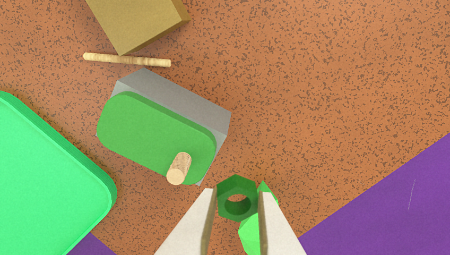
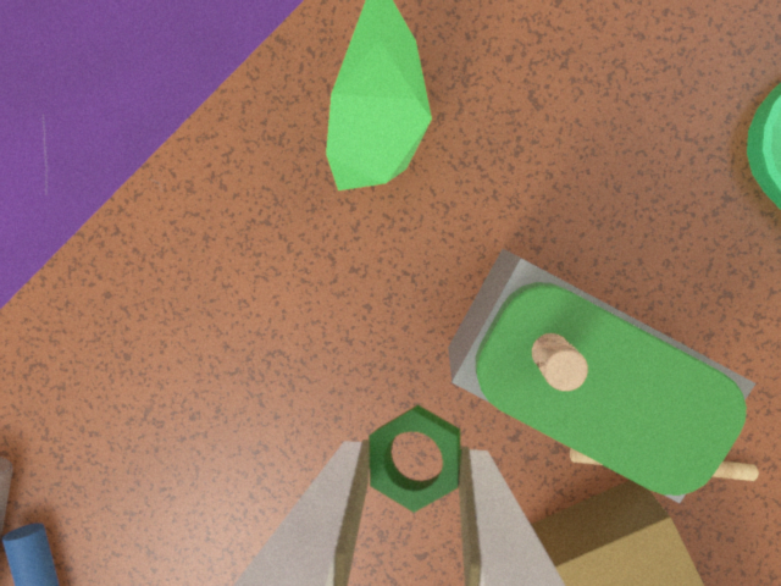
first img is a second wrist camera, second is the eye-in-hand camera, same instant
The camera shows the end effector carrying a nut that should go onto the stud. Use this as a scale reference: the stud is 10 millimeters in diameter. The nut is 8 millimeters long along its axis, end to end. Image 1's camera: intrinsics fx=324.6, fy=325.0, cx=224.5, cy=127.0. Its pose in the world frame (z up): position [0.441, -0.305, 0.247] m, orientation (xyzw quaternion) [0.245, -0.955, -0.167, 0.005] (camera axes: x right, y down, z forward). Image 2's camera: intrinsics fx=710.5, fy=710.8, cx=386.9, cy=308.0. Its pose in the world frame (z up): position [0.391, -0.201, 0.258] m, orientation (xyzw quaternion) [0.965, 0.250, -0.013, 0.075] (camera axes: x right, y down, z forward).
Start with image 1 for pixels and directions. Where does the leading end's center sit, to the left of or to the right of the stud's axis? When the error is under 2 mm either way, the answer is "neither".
right
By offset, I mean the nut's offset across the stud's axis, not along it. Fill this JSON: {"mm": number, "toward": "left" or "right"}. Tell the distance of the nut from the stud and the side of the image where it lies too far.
{"mm": 29.0, "toward": "right"}
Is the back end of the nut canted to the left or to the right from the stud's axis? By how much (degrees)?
right, 9 degrees
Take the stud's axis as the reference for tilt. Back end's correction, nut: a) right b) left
b
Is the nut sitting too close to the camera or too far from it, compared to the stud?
Too close
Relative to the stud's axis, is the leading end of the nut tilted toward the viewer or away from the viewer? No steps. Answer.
toward
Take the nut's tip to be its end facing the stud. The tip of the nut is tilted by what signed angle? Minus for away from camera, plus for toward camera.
+6°
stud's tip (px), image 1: (175, 177)
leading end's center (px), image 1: (236, 191)
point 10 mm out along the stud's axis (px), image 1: (170, 186)
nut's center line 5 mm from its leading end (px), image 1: (237, 199)
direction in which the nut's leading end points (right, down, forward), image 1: [-0.05, -0.45, 0.89]
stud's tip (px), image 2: (566, 370)
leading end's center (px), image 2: (419, 452)
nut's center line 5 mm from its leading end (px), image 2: (415, 457)
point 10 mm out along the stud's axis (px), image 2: (575, 381)
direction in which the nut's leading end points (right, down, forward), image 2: [0.18, 0.00, 0.98]
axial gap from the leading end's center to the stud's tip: 29.9 mm
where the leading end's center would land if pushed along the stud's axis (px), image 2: (421, 409)
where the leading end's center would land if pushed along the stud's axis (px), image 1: (238, 161)
